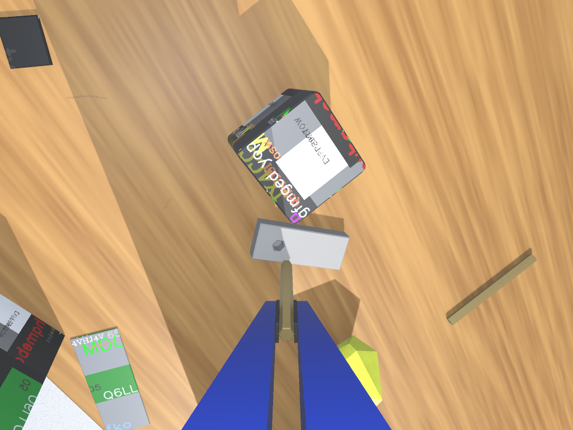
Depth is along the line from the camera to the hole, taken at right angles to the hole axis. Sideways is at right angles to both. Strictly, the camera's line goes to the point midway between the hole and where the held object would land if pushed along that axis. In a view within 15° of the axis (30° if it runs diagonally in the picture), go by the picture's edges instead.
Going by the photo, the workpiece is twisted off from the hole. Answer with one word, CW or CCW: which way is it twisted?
CCW
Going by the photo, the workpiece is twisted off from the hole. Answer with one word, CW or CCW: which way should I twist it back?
CW
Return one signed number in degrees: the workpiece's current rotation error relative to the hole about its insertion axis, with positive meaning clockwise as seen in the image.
-14
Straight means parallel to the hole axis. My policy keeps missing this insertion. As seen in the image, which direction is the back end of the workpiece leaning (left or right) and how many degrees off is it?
Left, 10 degrees
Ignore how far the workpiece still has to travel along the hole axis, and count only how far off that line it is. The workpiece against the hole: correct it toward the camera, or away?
toward the camera
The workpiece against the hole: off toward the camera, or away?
away
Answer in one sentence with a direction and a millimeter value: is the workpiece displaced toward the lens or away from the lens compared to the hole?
It is displaced 12.2 mm away from the lens.
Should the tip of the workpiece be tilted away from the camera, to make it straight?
No
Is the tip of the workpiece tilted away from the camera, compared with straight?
Yes
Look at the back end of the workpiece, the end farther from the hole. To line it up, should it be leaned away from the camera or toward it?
Away
